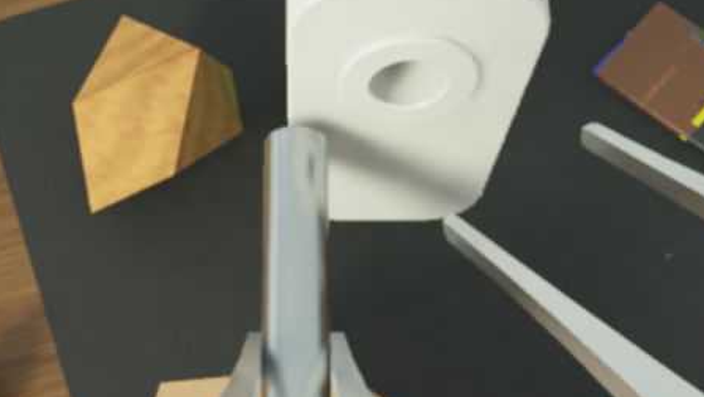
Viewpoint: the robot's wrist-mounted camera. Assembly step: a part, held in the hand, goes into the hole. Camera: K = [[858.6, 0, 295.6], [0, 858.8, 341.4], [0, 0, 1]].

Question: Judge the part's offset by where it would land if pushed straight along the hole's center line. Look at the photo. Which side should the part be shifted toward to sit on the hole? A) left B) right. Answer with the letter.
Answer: B
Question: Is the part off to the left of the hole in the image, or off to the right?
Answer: It's off to the left.
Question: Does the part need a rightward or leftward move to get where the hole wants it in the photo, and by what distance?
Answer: Rightward, 21 mm
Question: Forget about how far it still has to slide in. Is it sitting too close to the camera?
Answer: No
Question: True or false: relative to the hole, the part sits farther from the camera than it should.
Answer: True
